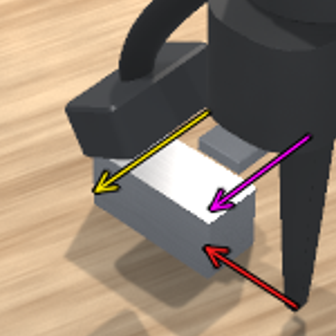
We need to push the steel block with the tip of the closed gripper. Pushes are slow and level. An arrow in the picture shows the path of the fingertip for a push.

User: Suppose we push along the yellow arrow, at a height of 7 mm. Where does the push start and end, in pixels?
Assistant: From (207, 112) to (96, 190)

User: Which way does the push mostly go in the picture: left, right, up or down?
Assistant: left

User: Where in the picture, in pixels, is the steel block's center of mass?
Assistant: (172, 196)

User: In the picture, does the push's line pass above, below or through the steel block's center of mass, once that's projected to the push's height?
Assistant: Above it

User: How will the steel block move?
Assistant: It slides, and turns counterclockwise by about 40° (seen from above).
